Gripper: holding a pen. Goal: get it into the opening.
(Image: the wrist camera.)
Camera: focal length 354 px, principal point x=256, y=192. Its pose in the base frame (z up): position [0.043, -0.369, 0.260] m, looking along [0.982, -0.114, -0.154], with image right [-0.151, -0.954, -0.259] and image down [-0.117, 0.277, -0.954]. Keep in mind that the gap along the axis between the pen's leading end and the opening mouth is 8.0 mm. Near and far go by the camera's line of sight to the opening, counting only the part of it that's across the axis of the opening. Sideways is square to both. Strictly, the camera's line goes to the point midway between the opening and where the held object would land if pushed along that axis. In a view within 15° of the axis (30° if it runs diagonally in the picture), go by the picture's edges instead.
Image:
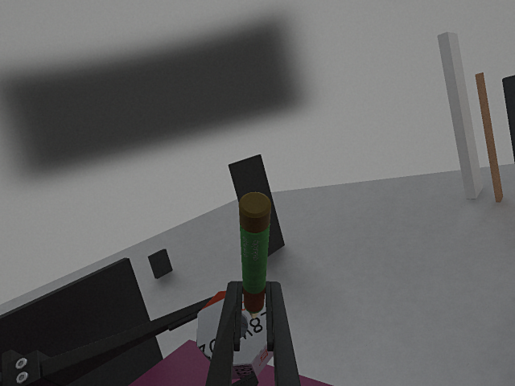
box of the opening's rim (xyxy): [221, 313, 247, 339]
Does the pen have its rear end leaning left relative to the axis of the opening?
no
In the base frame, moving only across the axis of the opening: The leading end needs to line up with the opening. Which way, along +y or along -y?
+y
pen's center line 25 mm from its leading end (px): x=253, y=302
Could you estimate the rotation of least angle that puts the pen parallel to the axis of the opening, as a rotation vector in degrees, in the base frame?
[-4, 2, -4]
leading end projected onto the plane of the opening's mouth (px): x=255, y=324
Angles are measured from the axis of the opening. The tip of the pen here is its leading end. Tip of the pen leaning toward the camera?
No
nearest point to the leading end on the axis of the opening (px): x=232, y=321
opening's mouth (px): x=234, y=325
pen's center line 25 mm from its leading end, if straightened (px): x=249, y=302
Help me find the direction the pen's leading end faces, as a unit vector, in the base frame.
[0.70, 0.09, -0.71]
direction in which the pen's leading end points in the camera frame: [-0.01, 0.62, 0.78]
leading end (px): x=253, y=319
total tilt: 6°
